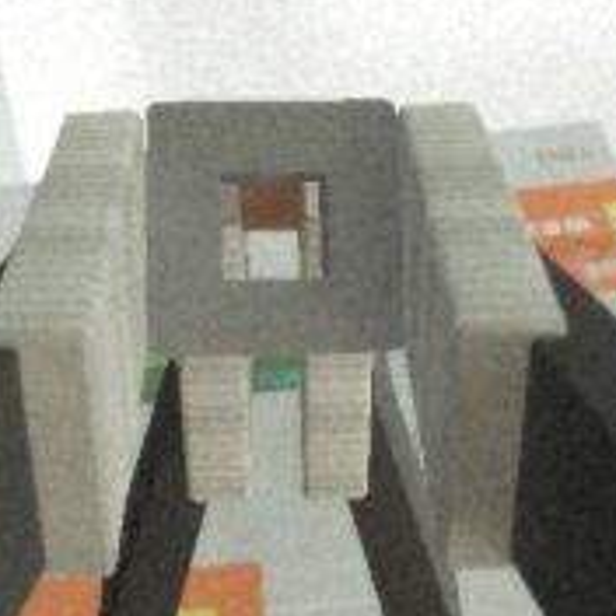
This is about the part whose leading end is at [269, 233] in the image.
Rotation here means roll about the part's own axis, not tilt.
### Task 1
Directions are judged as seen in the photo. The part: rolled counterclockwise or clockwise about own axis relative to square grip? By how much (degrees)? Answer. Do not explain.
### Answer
1° counterclockwise

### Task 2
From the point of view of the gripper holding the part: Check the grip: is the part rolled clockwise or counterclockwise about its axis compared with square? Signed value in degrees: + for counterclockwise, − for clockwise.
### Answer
1

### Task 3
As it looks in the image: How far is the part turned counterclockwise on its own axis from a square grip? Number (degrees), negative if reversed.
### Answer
1
